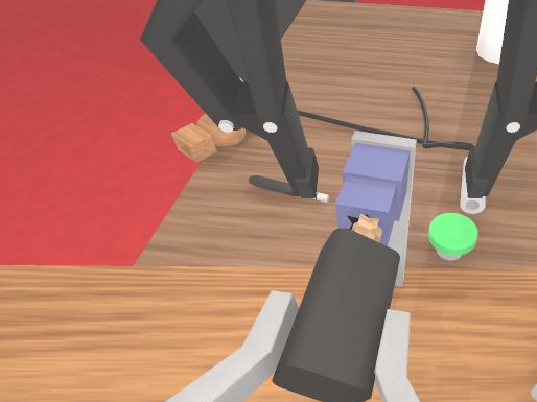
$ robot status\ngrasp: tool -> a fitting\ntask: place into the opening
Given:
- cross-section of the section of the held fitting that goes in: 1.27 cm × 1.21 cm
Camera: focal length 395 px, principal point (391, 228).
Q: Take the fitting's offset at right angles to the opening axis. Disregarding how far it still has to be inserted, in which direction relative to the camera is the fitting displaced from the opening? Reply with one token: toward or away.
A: toward
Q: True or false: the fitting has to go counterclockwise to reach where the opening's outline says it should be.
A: True.
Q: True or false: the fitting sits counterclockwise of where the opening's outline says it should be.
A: False.
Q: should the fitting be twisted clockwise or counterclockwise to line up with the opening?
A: counterclockwise
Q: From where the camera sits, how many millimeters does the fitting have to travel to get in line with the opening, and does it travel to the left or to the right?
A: 2 mm, to the left
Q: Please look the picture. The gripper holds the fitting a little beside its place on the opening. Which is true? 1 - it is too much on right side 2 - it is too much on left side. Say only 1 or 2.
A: 1
